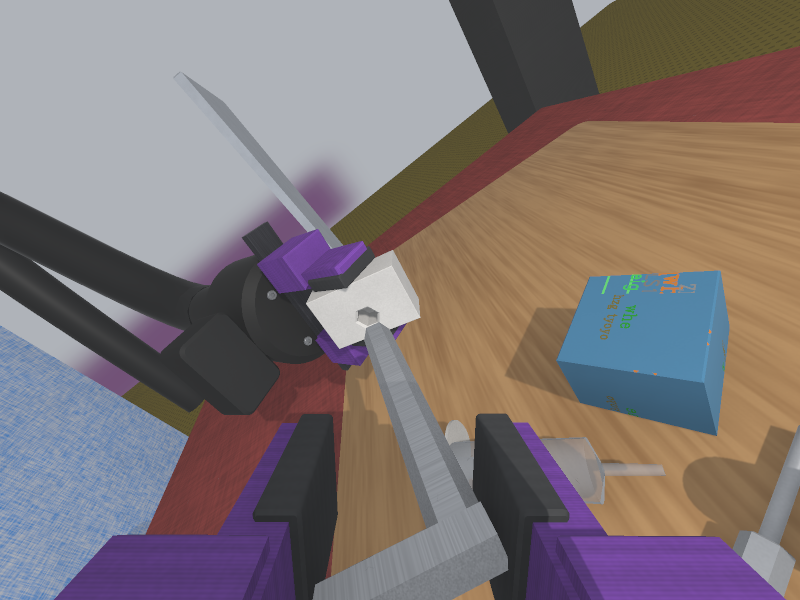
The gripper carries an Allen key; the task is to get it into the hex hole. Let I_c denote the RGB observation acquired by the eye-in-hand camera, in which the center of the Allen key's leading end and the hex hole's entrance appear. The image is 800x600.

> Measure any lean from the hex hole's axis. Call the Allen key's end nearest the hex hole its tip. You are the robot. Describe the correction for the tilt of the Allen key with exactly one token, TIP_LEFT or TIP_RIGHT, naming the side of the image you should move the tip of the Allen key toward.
TIP_RIGHT

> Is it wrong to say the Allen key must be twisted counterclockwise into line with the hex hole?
No

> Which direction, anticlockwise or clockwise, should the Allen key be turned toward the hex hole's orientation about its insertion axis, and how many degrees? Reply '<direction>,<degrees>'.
anticlockwise,8

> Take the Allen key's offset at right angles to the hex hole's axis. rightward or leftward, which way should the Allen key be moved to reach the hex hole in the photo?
leftward

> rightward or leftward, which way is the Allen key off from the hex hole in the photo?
rightward

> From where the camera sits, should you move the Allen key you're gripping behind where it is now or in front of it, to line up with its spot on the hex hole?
Behind

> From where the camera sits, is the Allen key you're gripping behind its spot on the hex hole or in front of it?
In front

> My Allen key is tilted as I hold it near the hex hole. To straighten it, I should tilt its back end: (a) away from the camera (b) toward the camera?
a

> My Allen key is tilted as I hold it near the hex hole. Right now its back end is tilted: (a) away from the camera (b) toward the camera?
b
